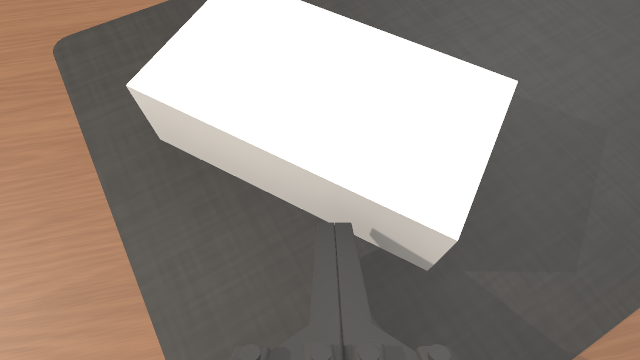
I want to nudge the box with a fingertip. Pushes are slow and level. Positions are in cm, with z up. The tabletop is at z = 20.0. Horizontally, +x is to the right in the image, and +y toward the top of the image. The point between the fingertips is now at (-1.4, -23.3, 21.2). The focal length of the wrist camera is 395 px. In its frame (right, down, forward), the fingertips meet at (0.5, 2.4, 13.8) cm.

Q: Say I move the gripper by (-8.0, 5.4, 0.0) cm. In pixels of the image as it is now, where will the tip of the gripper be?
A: (136, 119)

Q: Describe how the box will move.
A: It slides along with almost no turn.

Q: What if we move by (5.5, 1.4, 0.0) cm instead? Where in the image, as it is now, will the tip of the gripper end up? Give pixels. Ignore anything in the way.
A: (481, 210)

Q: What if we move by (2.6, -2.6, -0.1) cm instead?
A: (414, 325)
